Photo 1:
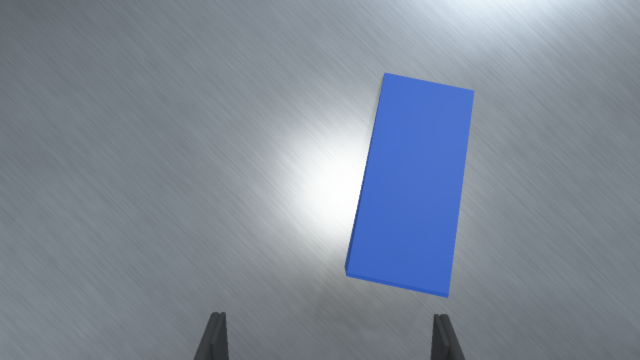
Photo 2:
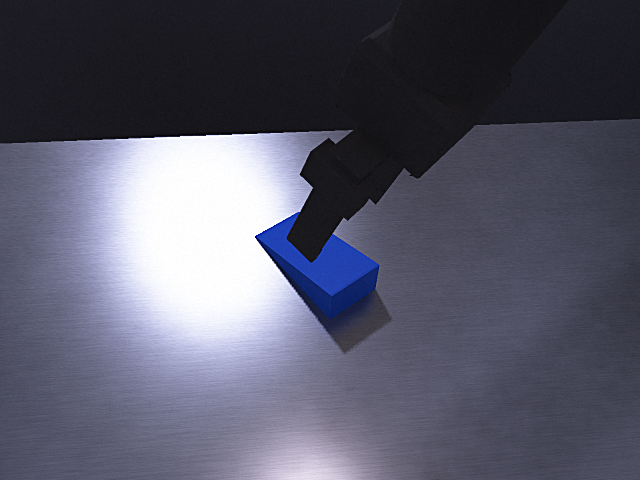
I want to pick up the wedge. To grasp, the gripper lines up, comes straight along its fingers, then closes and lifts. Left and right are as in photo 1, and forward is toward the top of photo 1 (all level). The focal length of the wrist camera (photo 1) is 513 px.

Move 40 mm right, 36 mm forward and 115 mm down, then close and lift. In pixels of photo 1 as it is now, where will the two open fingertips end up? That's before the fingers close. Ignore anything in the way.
(348, 211) and (464, 212)

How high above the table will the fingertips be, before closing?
22 mm

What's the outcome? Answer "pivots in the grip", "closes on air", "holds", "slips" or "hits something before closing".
holds

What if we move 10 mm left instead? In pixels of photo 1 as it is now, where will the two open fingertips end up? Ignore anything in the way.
(195, 343) and (397, 345)

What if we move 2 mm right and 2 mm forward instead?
(235, 336) and (438, 338)

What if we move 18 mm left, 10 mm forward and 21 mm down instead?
(188, 296) and (366, 297)

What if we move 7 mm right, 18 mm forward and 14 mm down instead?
(259, 275) and (444, 276)

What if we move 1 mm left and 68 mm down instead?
(255, 298) and (396, 299)

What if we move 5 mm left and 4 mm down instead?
(215, 339) and (412, 341)
